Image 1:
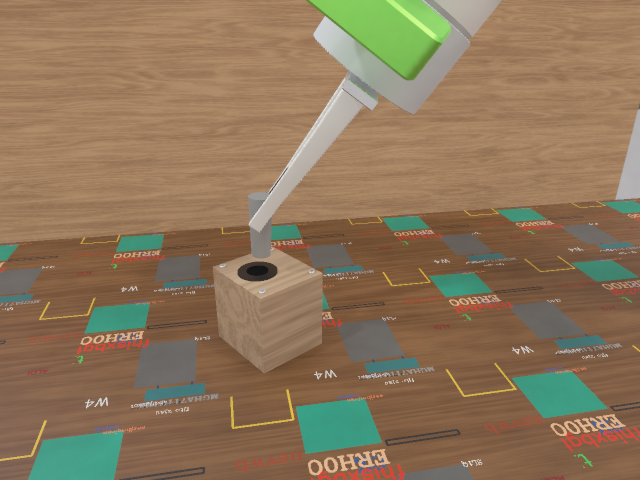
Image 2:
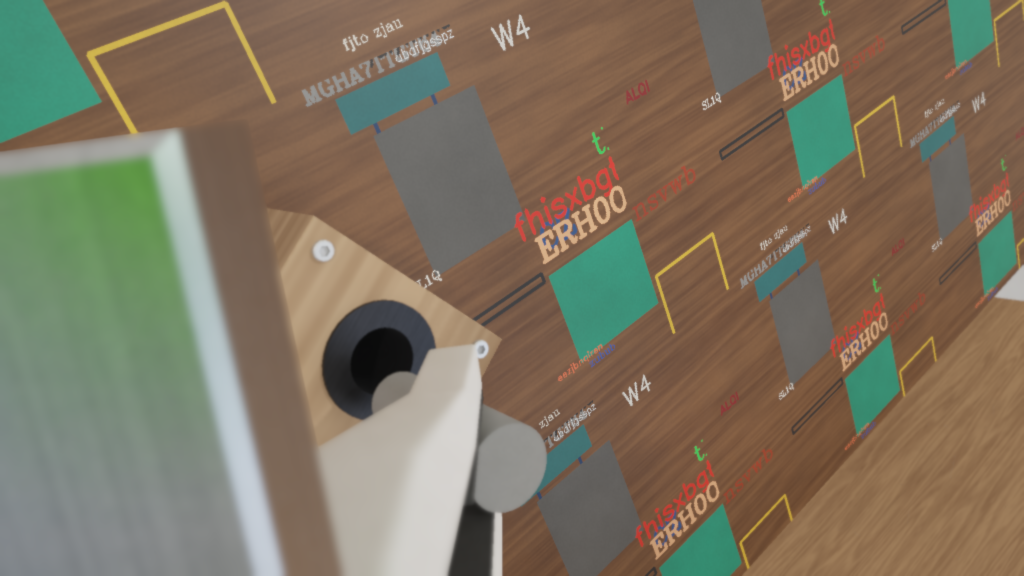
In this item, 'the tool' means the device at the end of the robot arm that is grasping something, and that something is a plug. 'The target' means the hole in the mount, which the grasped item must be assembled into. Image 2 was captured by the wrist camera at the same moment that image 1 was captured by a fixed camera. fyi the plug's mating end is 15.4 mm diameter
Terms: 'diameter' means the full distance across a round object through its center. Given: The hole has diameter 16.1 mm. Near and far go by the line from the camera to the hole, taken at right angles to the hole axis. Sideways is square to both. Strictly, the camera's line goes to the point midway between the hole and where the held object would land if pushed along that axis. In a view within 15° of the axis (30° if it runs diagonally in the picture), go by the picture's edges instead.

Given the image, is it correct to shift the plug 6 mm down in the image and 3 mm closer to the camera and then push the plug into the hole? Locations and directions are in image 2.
Not yet. That move goes the wrong way. Move the plug 6 mm up in the image and 3 mm closer to the camera. Then guide it straight in.
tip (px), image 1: (261, 254)
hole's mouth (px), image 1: (257, 270)
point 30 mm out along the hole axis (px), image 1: (255, 231)
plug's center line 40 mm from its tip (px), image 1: (260, 202)
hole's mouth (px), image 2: (382, 361)
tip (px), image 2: (399, 401)
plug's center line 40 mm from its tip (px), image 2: (496, 460)
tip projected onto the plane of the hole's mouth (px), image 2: (381, 390)
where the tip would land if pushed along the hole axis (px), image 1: (261, 266)

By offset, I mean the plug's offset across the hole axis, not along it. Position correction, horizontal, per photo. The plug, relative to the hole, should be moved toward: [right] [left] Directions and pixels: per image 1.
Left

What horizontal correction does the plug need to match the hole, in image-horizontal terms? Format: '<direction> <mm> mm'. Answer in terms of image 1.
left 3 mm
